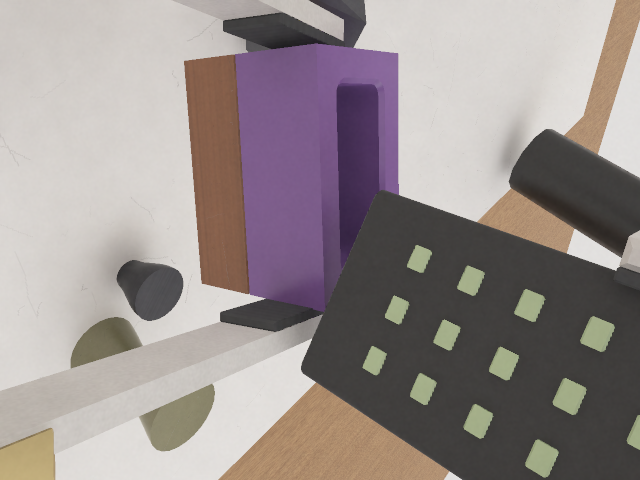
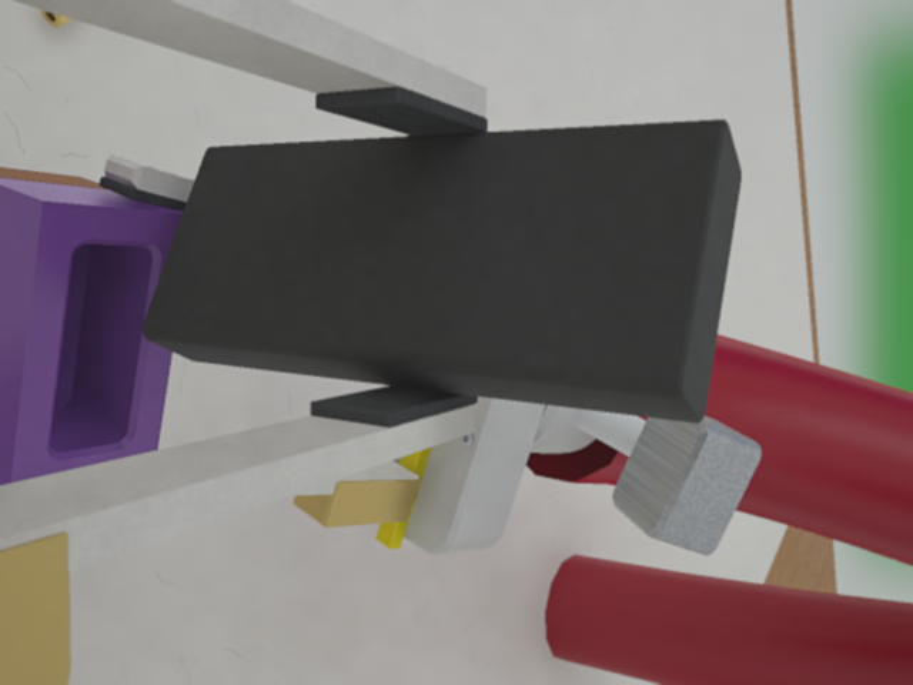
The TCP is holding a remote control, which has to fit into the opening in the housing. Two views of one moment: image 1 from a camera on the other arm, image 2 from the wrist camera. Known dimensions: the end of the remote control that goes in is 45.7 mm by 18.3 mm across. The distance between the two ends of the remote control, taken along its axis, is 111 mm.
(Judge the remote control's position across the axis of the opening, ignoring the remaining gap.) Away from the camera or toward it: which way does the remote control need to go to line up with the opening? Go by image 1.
away
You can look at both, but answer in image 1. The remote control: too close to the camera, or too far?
Too close
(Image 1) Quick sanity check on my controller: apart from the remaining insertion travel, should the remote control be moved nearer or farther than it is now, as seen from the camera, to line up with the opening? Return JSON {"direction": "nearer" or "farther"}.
{"direction": "farther"}
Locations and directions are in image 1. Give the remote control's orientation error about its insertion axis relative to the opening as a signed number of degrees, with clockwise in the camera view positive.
24°
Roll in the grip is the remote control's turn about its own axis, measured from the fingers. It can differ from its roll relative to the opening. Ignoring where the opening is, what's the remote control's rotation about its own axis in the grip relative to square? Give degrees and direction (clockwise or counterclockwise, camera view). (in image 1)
24° clockwise
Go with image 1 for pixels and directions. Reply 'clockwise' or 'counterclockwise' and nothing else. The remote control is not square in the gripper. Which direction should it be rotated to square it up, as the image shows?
counterclockwise
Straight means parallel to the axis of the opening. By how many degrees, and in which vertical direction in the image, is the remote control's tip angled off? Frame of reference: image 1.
13° up
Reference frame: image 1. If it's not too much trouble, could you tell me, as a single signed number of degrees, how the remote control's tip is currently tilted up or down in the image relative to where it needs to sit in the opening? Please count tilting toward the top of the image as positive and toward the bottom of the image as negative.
+13°
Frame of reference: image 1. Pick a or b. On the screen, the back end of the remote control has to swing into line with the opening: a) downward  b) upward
b
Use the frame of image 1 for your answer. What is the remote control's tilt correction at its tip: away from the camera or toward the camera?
The tip needs 2° toward the camera.
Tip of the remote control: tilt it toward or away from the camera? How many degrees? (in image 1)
Toward, 2°
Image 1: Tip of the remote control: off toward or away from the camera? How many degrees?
Away, 2°
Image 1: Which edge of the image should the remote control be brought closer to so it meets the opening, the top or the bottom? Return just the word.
top
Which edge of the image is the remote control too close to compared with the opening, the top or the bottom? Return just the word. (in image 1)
bottom
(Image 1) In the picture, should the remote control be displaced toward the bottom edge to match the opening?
No
